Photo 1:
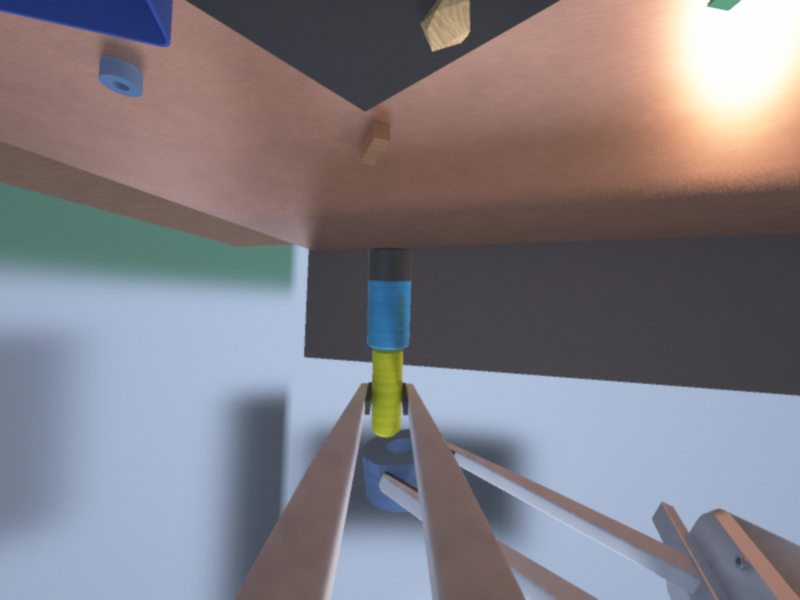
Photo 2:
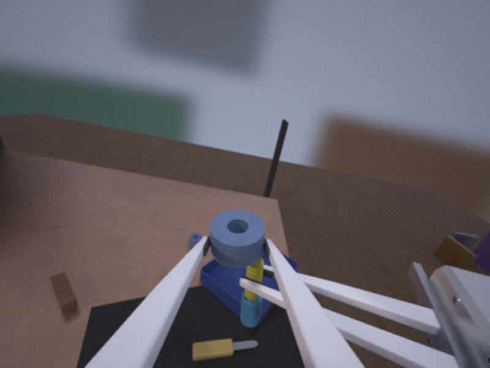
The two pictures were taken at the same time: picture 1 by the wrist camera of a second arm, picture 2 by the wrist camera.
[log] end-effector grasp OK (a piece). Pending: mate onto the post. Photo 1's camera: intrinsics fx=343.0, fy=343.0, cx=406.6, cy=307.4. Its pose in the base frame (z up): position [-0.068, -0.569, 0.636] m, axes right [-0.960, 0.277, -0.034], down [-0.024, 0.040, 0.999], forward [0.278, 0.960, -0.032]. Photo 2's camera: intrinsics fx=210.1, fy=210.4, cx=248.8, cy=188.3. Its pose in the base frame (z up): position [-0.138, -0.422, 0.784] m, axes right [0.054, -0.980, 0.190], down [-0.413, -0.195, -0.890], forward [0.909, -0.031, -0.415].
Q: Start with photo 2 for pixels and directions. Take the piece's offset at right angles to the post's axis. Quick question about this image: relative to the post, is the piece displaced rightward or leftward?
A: It's displaced leftward.
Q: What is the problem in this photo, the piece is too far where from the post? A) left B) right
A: A
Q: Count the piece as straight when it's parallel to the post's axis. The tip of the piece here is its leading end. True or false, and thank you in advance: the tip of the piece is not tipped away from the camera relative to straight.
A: False
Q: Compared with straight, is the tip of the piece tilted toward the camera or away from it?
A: The tip is tilted 7° away from the camera.
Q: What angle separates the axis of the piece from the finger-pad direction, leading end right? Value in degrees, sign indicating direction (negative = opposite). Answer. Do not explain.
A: 0
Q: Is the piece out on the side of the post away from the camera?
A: No
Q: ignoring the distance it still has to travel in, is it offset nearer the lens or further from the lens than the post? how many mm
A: nearer the lens, 3 mm
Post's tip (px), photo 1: (386, 432)
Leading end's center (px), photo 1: (402, 445)
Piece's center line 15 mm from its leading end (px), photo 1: (405, 479)
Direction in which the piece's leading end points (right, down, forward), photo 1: [-0.09, -0.99, -0.06]
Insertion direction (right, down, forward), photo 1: [0.03, -0.99, -0.10]
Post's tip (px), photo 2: (255, 259)
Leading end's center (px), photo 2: (236, 247)
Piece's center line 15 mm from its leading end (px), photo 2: (237, 229)
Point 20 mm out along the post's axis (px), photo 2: (258, 235)
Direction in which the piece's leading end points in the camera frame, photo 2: [-0.07, 0.87, 0.50]
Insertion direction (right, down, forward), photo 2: [-0.07, 0.92, 0.39]
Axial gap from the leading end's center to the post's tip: 11 mm
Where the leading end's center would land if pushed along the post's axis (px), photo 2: (236, 260)
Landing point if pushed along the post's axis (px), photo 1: (403, 419)
